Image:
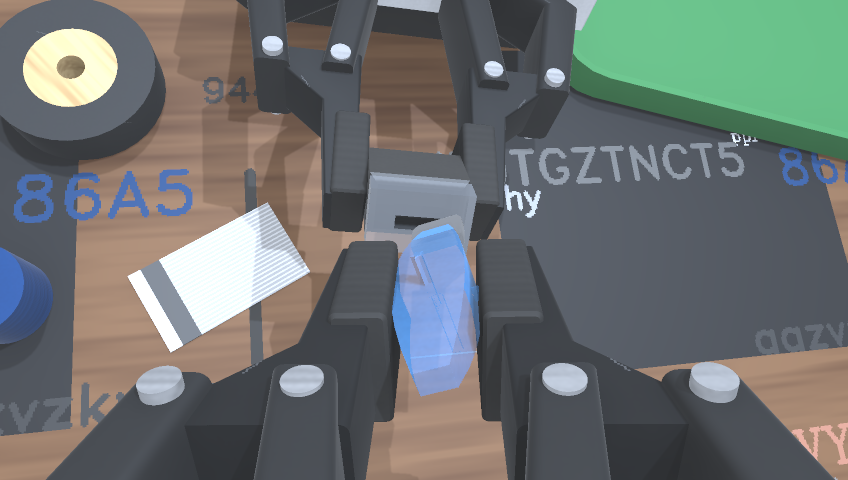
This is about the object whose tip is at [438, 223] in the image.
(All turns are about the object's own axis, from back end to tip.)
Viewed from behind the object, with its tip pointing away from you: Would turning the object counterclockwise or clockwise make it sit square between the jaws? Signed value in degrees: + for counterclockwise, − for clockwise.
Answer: -17
